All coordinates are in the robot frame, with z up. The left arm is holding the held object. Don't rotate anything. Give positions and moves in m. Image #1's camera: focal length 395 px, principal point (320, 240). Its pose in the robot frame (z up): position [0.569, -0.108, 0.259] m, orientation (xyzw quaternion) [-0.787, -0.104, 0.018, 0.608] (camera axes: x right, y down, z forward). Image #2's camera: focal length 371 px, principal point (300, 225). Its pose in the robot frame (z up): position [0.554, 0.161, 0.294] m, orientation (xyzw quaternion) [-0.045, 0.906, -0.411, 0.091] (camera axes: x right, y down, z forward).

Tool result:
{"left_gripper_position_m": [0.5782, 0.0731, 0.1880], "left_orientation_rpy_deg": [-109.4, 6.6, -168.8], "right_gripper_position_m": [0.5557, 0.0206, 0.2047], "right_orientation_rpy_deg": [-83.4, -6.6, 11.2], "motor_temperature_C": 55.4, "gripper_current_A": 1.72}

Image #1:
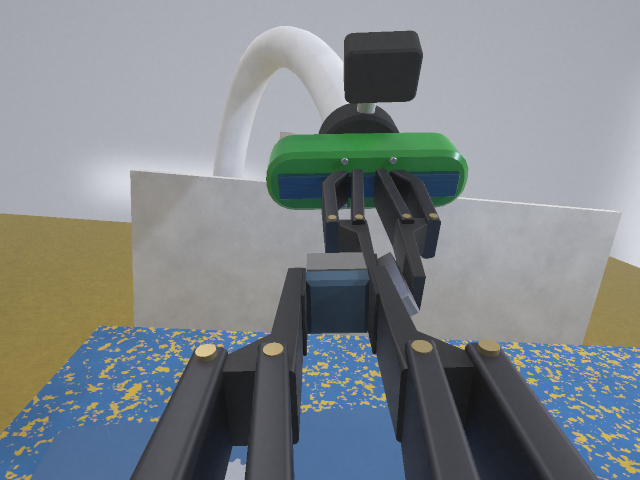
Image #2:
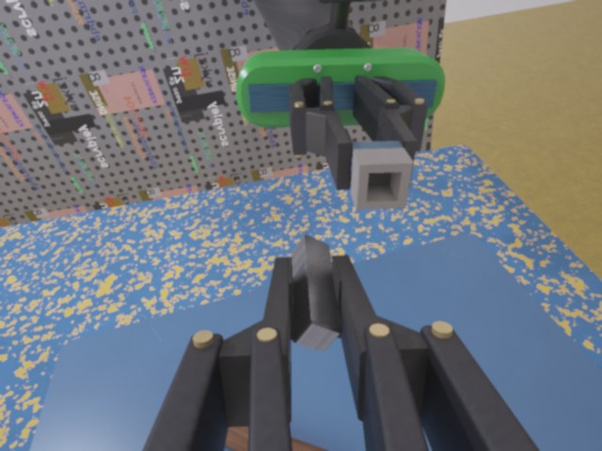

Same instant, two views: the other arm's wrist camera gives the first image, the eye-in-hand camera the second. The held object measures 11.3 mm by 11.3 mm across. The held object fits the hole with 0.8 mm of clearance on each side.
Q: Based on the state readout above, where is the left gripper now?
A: [0.5782, 0.0731, 0.1880]
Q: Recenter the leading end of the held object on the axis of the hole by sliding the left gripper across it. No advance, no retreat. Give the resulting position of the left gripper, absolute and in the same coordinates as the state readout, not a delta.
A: [0.5469, 0.0644, 0.2058]
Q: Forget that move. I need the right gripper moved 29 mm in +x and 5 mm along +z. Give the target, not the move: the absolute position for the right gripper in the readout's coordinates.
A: [0.5847, 0.0206, 0.2097]
